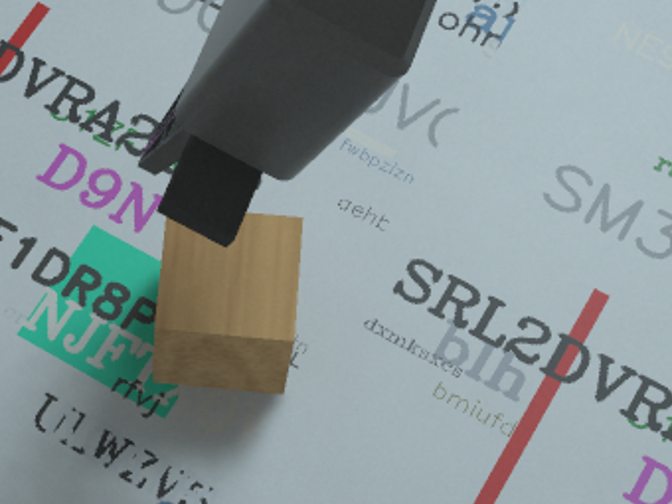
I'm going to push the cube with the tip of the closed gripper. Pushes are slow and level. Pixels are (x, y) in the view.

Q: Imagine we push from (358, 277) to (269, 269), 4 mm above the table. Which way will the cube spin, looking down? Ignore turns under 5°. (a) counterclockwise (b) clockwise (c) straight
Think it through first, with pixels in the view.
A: In the view, it goes mostly left.
The center of mass is at (226, 301). Projected to the push's height, it's at (223, 323).
The push's line passes above the center of mass.
Pushing left, above the center of mass, turns it counterclockwise.
Answer: a
